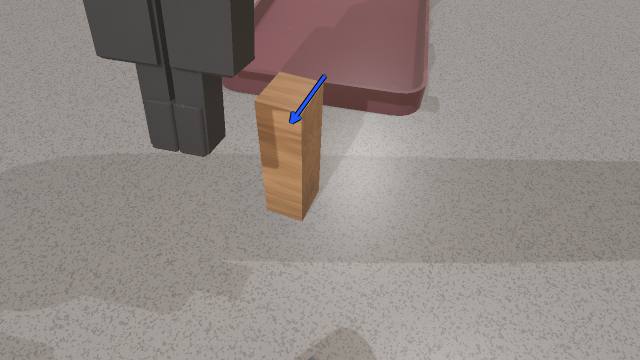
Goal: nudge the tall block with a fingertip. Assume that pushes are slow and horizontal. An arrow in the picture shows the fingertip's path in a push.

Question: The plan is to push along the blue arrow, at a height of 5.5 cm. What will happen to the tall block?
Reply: It starts to tip over.
